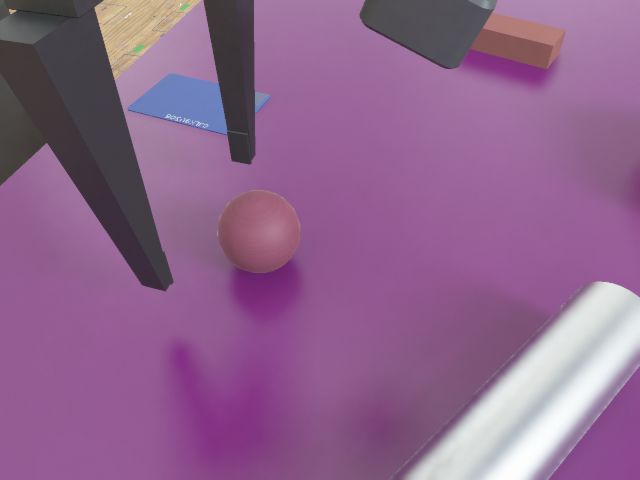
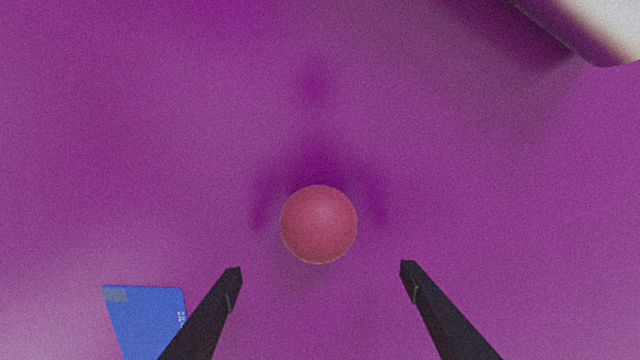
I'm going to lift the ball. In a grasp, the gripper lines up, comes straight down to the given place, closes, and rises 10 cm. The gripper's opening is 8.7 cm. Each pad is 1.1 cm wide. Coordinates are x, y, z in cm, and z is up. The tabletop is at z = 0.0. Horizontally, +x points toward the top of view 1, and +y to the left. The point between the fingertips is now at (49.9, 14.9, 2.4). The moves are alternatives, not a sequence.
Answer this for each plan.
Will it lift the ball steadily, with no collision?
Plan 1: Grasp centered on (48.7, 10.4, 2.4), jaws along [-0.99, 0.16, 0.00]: No
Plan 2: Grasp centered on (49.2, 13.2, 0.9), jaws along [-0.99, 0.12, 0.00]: Yes
